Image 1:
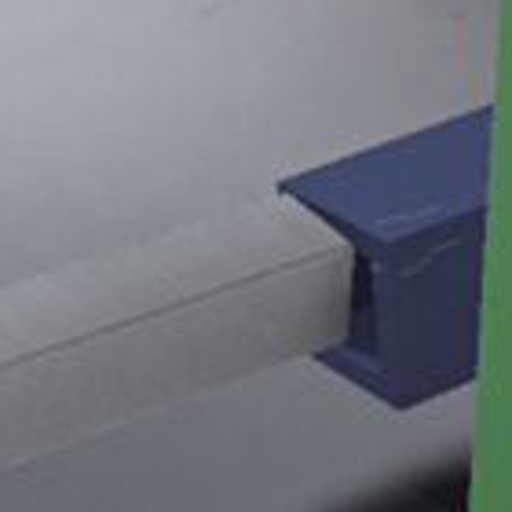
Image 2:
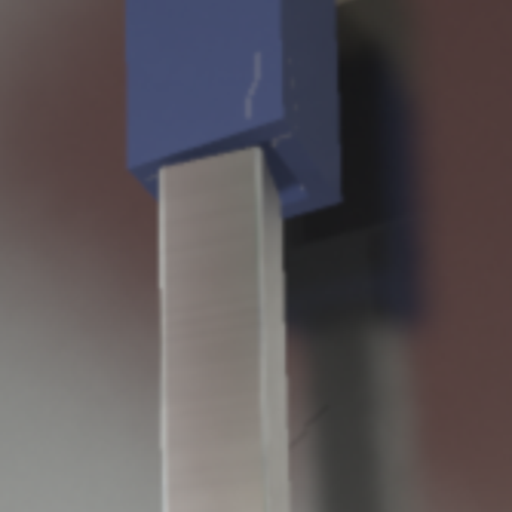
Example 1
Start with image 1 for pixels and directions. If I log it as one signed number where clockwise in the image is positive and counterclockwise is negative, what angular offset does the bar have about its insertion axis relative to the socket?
10°
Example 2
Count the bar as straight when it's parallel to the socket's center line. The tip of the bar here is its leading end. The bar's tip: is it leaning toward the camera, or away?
away
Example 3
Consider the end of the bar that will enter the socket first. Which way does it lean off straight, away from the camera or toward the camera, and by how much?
Away from the camera, 2°
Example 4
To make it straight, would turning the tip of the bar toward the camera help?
Yes
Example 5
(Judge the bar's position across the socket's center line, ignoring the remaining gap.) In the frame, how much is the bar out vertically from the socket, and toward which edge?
3 mm, toward the top edge
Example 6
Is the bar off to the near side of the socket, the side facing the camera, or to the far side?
near
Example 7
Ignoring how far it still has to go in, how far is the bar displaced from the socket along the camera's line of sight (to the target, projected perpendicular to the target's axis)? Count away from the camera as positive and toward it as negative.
-2 mm
